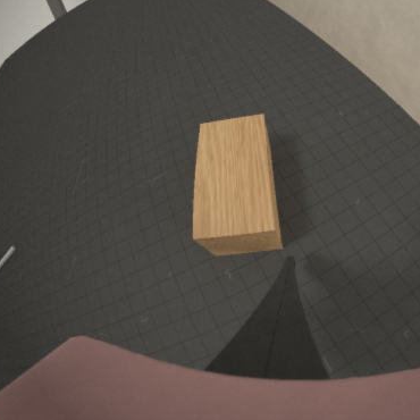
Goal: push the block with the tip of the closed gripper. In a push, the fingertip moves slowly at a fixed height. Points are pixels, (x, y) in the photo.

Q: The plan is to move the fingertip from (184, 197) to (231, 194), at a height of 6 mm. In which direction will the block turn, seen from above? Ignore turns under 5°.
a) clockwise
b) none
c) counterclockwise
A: b
